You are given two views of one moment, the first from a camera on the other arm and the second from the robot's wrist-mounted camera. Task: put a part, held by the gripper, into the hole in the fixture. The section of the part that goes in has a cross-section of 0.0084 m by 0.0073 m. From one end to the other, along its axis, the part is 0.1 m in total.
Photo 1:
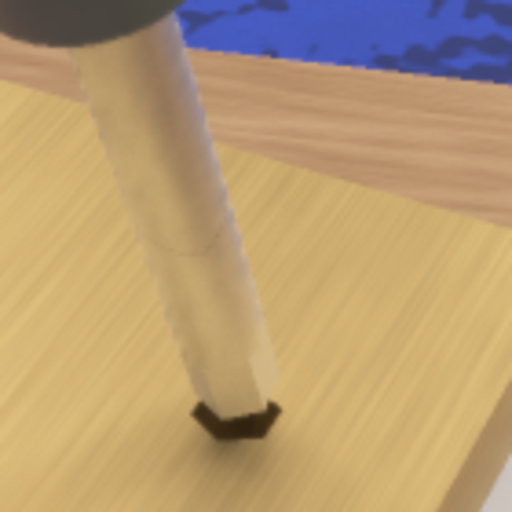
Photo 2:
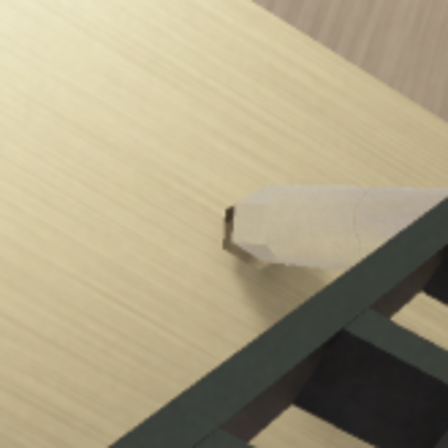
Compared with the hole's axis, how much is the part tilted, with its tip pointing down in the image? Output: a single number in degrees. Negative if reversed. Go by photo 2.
-11.9
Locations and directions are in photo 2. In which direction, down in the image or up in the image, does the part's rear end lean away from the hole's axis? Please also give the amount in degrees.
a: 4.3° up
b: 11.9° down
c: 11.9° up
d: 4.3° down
b
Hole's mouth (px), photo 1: [236, 412]
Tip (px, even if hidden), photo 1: [238, 385]
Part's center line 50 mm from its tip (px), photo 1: [127, 48]
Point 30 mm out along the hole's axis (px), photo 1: [249, 158]
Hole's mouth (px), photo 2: [261, 229]
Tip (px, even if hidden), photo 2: [264, 222]
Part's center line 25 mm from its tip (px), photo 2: [367, 229]
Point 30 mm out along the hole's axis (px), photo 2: [304, 162]
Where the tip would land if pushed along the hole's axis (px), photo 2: [260, 229]
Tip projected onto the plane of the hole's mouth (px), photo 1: [236, 411]
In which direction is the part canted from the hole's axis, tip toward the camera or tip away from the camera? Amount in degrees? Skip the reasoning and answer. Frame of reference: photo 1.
Away, 17.7°
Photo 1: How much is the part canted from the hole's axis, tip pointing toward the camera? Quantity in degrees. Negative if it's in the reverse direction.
-17.7
